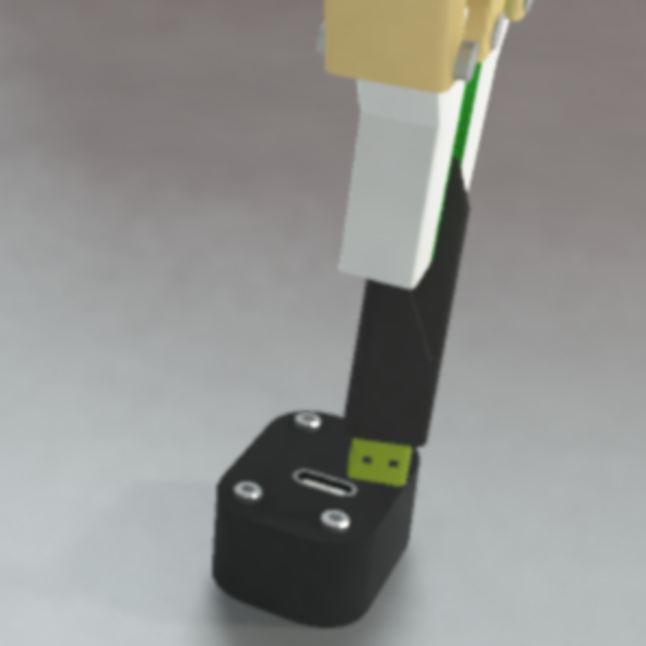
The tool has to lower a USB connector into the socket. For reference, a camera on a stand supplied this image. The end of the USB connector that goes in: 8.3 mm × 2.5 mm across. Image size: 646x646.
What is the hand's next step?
Swing the USB connector's tail end 3 deg to the left and 10 deg toward the viewer, pivoting on its bottom. Roll it 24 deg clockwise, as seen from its tail end. Shift the USB connector 7.2 mm to the left and 7.4 mm away from the viewer. Then slide it straight in.

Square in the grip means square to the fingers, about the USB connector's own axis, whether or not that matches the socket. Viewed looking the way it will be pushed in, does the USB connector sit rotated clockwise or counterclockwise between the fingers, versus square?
counterclockwise

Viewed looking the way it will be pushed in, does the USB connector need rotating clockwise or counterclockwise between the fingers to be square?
clockwise

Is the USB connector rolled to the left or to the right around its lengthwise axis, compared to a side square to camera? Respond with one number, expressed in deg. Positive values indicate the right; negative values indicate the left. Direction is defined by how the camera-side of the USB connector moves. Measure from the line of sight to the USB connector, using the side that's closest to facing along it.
+10
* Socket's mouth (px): (324, 482)
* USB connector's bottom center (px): (375, 479)
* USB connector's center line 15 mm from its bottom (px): (392, 382)
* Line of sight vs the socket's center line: 57 deg
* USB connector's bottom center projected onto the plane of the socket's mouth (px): (371, 518)
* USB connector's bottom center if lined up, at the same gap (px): (328, 445)
